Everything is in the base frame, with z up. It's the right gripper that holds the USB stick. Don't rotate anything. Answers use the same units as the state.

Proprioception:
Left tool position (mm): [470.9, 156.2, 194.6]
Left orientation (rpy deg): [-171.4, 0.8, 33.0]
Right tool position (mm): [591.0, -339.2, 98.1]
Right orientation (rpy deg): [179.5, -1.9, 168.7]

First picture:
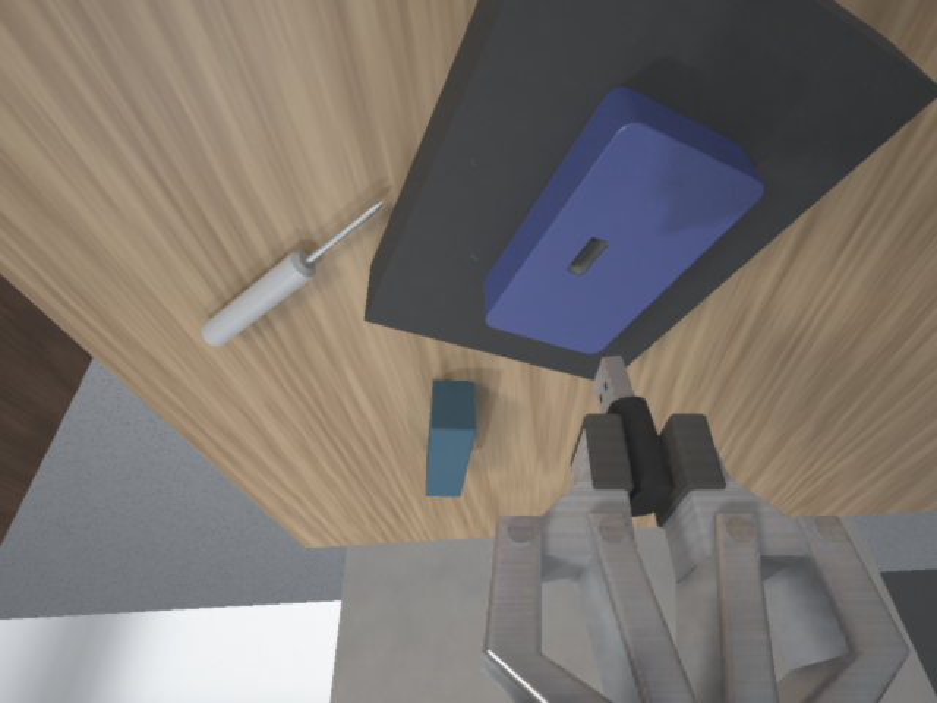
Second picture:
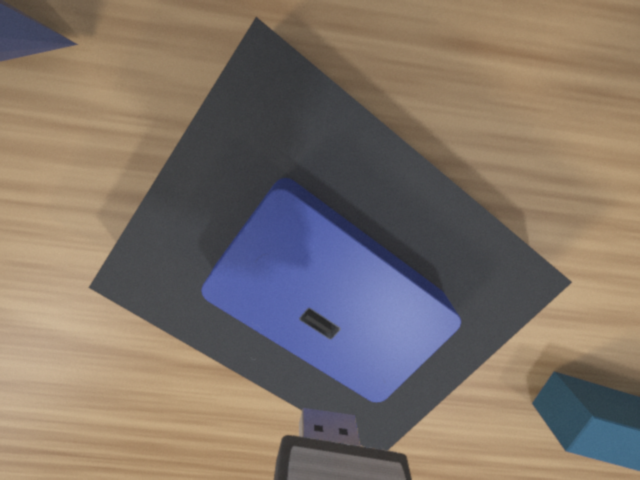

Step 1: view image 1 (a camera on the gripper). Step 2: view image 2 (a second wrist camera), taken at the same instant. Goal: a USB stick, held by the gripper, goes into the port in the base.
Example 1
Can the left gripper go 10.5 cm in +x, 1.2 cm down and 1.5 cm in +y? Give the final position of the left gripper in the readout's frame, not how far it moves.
[575.9, 171.2, 182.6]

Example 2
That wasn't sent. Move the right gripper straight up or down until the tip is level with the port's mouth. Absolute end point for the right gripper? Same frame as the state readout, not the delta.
[591.0, -339.2, 61.5]
